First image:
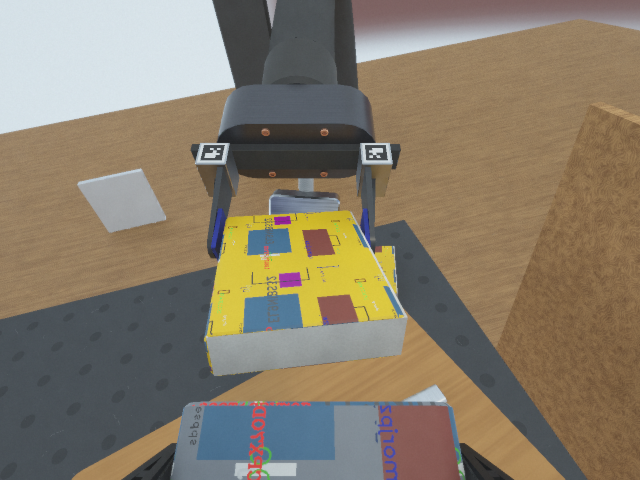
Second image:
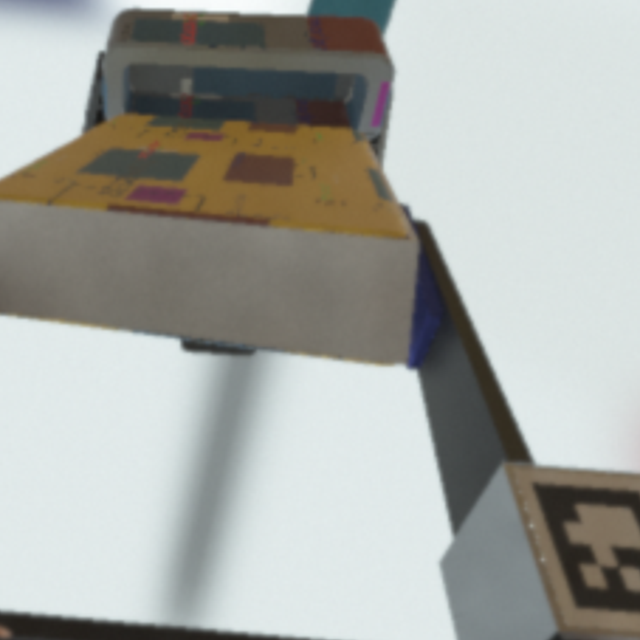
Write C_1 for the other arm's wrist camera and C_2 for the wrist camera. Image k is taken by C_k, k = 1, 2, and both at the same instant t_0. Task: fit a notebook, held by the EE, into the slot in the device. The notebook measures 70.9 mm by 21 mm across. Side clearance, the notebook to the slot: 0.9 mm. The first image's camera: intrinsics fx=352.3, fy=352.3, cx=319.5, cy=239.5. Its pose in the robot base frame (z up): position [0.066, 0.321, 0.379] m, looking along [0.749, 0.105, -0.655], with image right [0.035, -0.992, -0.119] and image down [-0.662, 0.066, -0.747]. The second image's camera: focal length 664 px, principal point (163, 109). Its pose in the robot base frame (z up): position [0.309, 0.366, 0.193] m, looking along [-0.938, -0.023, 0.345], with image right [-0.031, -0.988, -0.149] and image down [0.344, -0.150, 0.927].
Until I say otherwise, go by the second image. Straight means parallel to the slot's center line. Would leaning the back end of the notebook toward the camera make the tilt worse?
Yes

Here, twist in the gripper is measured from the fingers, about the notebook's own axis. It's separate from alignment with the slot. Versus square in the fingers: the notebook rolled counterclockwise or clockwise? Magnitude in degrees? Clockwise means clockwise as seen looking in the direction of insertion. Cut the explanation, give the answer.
Counterclockwise, 1 degree

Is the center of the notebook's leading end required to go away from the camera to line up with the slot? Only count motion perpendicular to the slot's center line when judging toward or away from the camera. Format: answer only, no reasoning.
No

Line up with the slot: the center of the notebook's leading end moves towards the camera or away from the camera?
Towards

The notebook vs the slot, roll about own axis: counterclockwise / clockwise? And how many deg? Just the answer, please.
Counterclockwise, 3 degrees

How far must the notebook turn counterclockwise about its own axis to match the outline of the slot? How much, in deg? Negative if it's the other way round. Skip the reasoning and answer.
-3

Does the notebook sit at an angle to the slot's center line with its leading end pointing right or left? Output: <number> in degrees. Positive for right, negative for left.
6

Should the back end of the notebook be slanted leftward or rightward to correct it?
It should be slanted rightward.
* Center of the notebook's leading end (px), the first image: (309, 346)
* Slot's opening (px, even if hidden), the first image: (316, 407)
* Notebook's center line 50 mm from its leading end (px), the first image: (296, 268)
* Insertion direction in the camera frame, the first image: [0.00, 0.85, -0.53]
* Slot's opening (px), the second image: (242, 99)
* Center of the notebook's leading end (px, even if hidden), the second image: (232, 157)
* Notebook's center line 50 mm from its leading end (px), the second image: (207, 205)
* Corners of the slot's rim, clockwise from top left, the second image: (121, 62), (371, 74), (357, 135), (123, 123)
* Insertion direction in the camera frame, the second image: [0.07, -0.59, 0.80]
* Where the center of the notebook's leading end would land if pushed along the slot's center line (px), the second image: (231, 116)
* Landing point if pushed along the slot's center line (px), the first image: (308, 405)
